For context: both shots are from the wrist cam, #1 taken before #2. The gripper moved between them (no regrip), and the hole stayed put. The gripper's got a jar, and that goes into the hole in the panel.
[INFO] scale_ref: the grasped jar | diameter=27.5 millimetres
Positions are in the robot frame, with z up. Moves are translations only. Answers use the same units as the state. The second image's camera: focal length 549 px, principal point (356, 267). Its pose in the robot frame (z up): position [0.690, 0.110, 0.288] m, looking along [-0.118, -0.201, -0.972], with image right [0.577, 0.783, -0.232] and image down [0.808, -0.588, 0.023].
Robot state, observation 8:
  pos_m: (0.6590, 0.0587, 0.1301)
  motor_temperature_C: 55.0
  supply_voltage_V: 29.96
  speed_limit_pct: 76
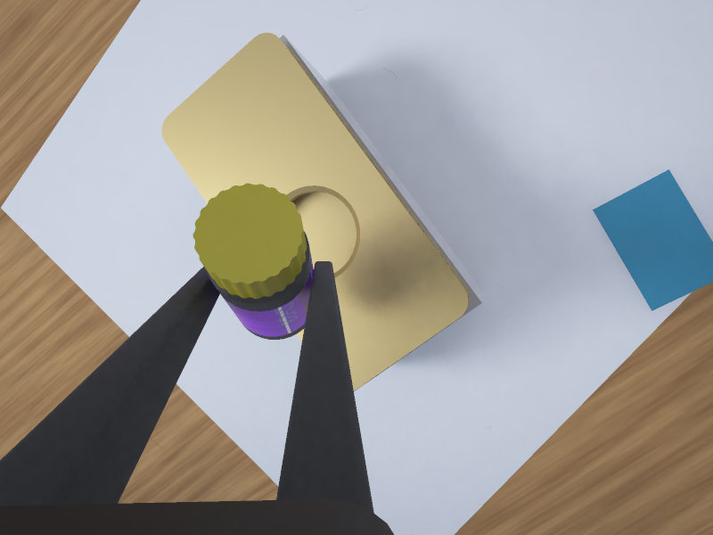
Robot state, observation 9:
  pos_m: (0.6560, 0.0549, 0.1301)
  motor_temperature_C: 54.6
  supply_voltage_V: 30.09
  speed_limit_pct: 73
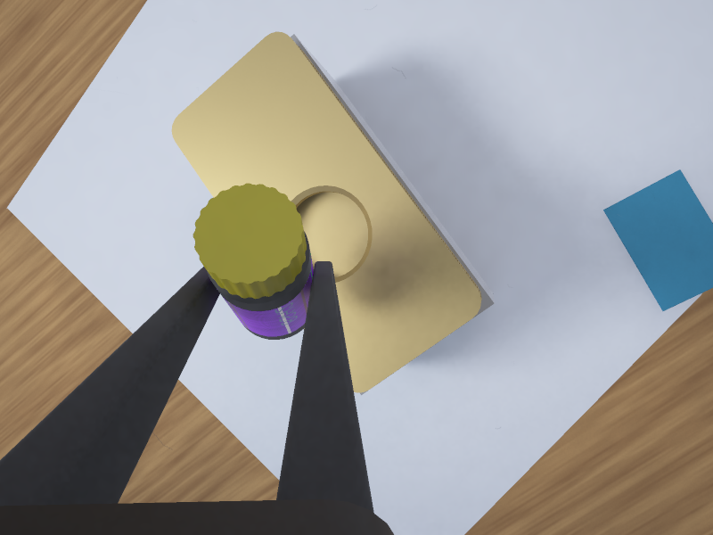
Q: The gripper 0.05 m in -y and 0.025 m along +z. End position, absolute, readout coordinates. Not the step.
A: (0.6560, 0.0049, 0.1551)
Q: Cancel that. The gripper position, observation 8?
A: (0.6590, 0.0587, 0.1301)
